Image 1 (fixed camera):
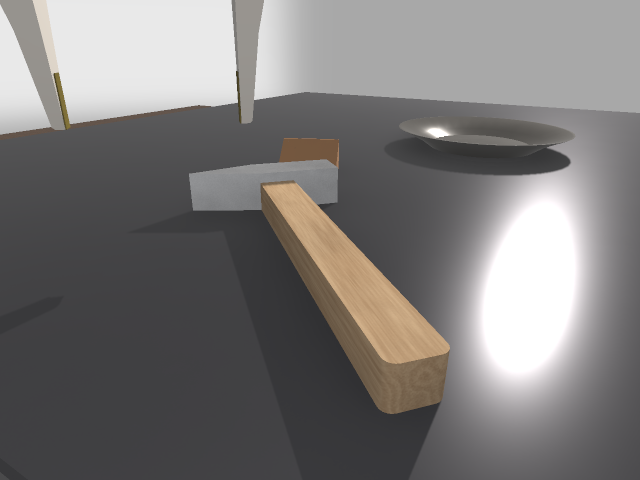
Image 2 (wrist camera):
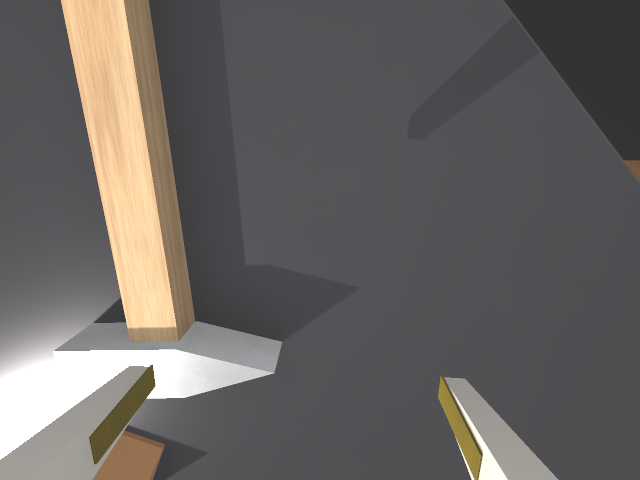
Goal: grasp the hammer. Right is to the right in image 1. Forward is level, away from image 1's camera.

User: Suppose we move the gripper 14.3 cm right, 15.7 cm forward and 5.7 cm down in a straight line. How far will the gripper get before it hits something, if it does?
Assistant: About 20.2 cm
